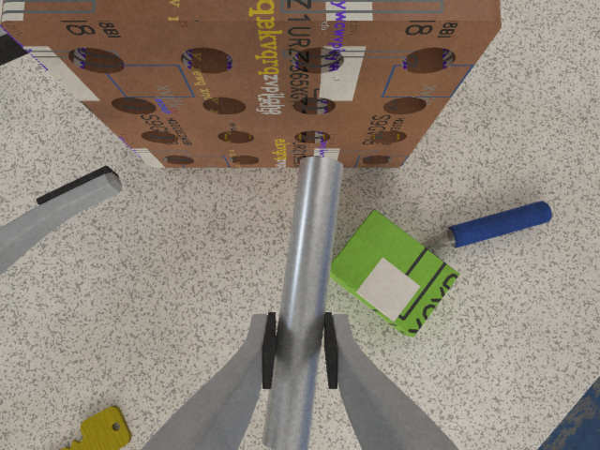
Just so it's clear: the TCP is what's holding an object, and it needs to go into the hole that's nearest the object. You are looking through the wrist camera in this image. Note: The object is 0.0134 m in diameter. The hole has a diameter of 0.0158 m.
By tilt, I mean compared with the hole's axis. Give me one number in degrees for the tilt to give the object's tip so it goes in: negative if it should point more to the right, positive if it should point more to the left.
+8°

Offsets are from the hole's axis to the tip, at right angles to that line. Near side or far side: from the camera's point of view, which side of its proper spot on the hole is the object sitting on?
Far side

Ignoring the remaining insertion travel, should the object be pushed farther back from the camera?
No.

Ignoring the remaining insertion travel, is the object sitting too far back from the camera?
Yes.

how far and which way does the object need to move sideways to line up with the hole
1.0 mm left

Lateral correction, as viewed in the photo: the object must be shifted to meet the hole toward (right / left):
Left

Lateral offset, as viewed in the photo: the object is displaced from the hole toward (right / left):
Right
